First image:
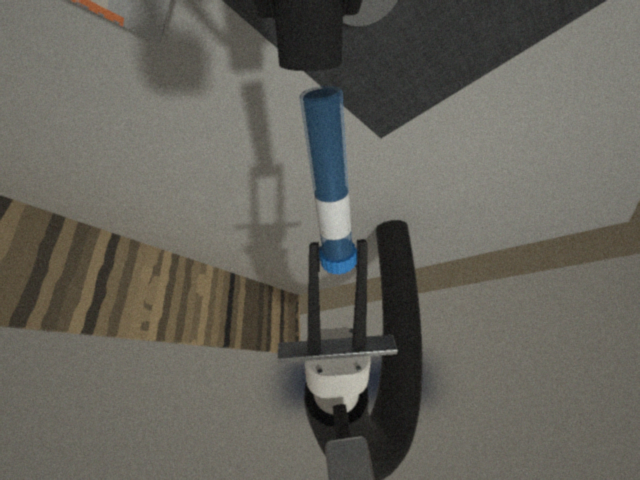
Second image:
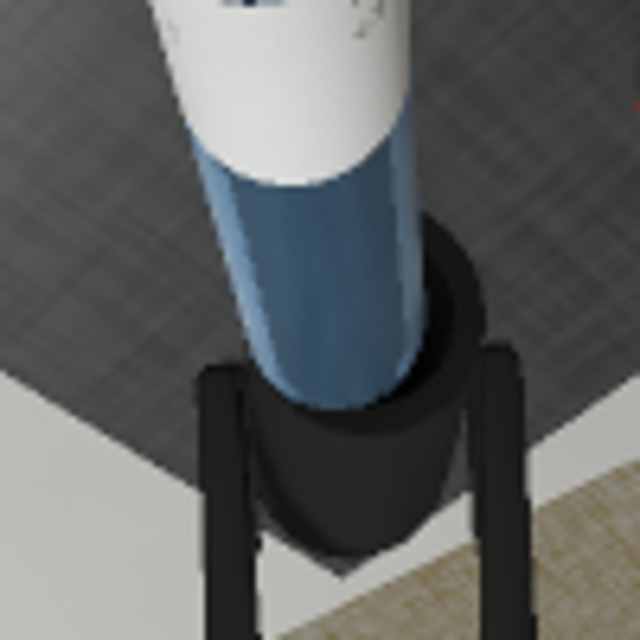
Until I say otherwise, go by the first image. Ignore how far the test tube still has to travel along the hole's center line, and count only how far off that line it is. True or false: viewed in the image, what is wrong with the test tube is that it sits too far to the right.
True
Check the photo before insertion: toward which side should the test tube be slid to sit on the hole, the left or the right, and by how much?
The left, 4.6 mm
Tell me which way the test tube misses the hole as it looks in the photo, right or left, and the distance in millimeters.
Right, 4.6 millimeters
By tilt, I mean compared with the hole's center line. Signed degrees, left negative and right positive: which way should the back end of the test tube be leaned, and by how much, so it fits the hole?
-5°
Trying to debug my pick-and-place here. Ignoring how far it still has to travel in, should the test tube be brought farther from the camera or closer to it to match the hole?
Farther
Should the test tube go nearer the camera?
No
